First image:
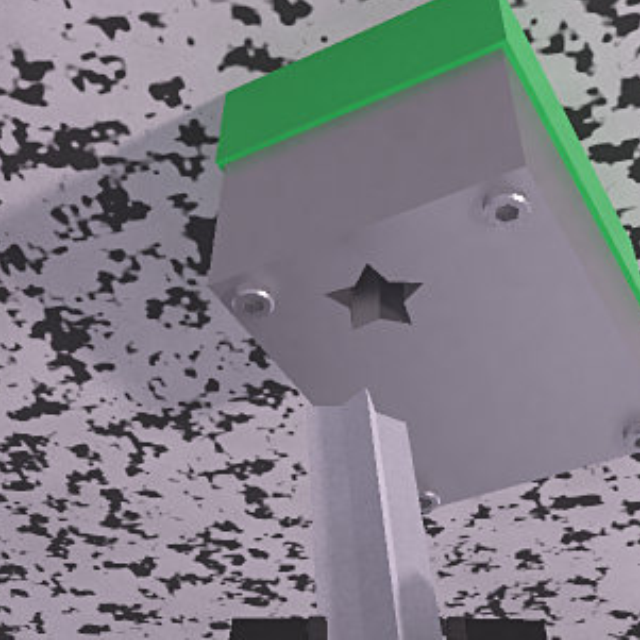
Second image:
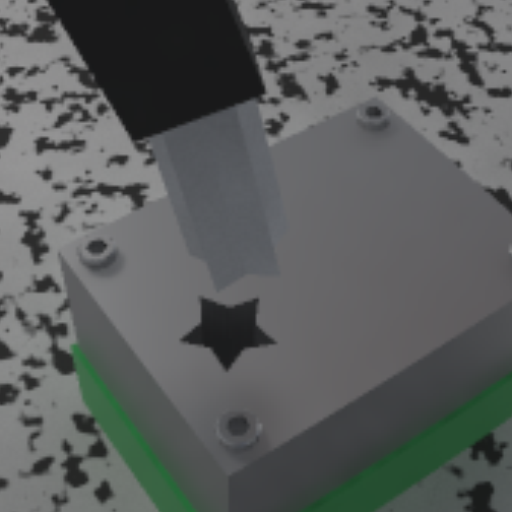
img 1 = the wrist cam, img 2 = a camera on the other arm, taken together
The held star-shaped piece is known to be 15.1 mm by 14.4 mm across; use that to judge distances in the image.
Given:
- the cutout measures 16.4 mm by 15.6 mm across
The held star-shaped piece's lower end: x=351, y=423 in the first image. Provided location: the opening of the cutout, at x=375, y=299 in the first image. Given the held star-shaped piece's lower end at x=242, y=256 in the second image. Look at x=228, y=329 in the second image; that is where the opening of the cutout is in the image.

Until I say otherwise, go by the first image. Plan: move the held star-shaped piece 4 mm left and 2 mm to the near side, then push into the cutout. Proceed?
Not yet. That move goes the wrong way. Swing the held star-shaped piece's rear end 4° left and 11° to the far side, pivoting on its tip. Roll it 25° counterclockwise, as seen from its rear end. Move the held star-shaped piece 4 mm right and 2 mm to the near side. Then guide it straight in.
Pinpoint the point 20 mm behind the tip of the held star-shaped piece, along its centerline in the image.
x=362, y=530
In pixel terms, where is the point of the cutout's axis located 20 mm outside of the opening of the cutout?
x=378, y=400
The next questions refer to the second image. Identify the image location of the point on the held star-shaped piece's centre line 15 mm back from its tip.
x=220, y=181
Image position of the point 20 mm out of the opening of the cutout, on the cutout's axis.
x=227, y=250
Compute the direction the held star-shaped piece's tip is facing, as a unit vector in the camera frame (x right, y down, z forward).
[0.26, 0.63, 0.73]
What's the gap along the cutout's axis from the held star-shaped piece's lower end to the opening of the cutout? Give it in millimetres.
23 mm
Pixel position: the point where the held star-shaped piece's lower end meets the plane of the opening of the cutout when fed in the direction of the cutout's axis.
x=241, y=347
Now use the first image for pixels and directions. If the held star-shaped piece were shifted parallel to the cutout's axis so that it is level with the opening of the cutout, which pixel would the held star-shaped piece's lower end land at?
x=351, y=307
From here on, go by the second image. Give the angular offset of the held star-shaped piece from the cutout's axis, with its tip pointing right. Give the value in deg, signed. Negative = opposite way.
12
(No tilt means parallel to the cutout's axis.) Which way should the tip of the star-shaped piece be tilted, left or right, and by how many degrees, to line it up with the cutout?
Left, 12 degrees
